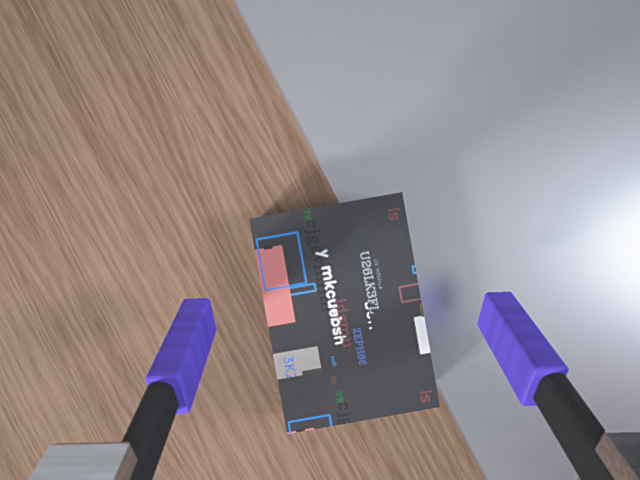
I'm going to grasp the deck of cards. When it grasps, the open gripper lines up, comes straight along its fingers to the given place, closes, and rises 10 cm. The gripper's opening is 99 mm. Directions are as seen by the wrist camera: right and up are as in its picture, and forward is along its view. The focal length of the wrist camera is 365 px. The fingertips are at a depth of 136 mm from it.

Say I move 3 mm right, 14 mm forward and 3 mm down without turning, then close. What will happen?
It's held firmly, and lifts cleanly.
